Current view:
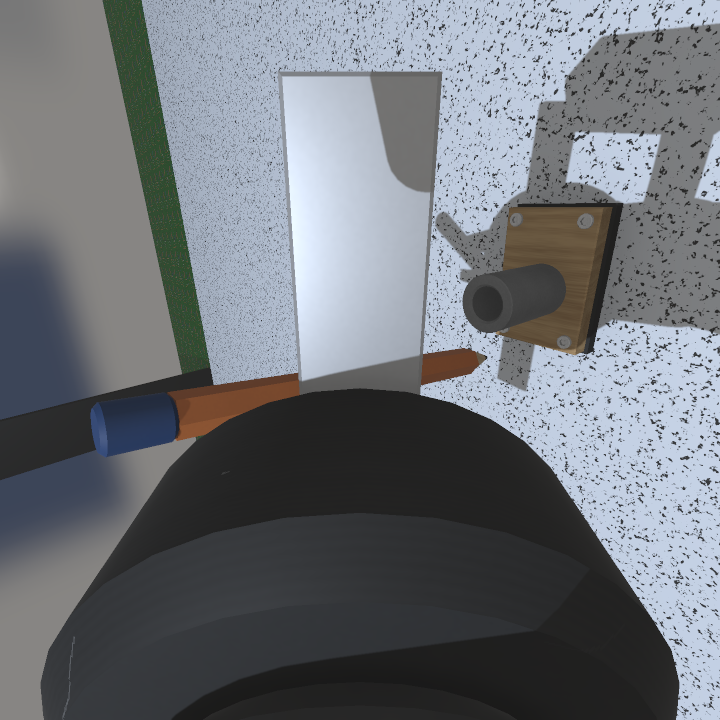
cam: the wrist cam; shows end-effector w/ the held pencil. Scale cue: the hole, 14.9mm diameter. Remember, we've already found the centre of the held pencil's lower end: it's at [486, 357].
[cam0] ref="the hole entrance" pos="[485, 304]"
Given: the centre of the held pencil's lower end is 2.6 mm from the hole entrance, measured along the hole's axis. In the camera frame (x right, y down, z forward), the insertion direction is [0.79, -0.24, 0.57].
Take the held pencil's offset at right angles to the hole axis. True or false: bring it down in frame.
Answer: False
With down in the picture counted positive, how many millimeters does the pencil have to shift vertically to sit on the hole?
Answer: -21 mm
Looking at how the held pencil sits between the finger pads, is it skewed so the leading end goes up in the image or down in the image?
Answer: Down
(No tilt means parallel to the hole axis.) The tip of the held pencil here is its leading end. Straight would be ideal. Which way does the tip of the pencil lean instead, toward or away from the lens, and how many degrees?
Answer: Away from the lens, 7°
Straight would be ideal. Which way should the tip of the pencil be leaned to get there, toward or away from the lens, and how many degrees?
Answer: Toward the lens, 7°
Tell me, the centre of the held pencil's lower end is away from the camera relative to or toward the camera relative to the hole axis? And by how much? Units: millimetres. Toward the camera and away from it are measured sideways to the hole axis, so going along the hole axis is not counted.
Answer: Away, 6 mm
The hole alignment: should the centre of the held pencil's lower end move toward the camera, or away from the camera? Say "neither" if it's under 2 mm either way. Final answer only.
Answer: Toward
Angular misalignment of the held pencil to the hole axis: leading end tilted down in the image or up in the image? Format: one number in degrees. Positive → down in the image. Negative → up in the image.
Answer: 6
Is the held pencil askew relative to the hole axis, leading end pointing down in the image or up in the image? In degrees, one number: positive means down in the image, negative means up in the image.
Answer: 6
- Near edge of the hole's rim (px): [500, 298]
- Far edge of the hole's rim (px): [472, 309]
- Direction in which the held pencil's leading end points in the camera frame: [0.74, -0.11, 0.66]
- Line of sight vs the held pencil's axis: 31 degrees
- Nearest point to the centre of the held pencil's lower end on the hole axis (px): [481, 305]
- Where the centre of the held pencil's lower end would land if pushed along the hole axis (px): [490, 355]
